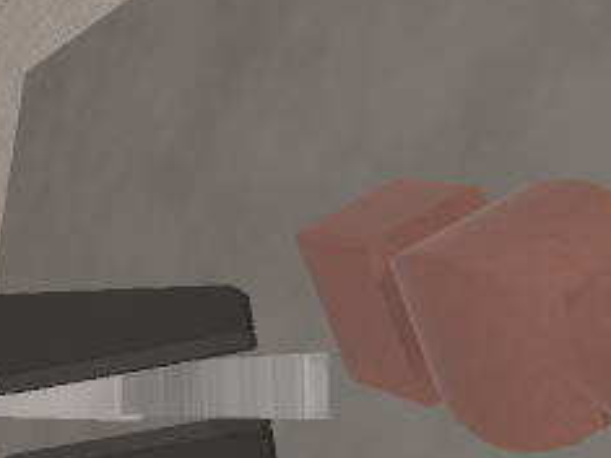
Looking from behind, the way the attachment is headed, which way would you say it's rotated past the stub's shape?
Counterclockwise.

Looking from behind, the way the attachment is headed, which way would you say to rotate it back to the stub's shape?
Clockwise.

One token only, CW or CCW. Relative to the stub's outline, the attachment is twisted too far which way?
CCW

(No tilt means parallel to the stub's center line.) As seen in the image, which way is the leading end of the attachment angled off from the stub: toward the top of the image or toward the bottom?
top

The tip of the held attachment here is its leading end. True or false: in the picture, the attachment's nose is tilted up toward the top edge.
True

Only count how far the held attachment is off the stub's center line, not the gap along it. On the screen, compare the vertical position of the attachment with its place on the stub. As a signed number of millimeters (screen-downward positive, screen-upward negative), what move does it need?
+10 mm

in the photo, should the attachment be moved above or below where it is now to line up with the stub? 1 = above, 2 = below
2

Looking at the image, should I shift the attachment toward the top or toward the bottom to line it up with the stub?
Shift it toward the bottom of the image.
